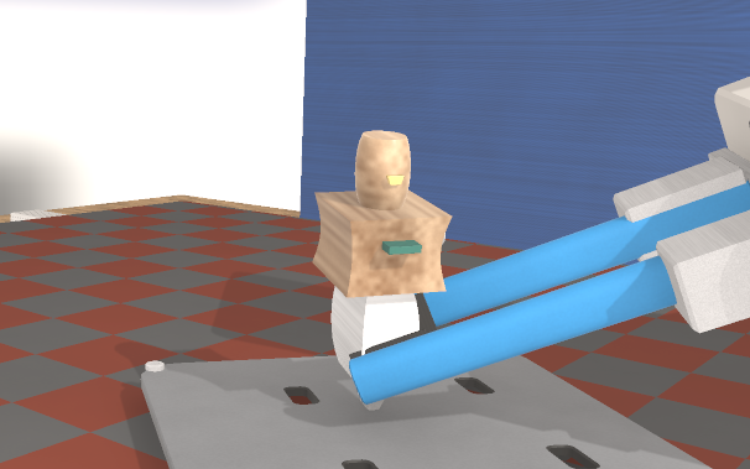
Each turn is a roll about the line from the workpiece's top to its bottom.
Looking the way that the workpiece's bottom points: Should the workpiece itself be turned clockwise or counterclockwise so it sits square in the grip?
Clockwise
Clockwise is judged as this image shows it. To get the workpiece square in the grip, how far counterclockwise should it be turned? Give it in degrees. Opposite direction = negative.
-21.4
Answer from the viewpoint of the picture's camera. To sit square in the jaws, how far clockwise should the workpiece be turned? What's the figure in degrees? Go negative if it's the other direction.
+21.4
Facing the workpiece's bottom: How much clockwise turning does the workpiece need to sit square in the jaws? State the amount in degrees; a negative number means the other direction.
-21.4
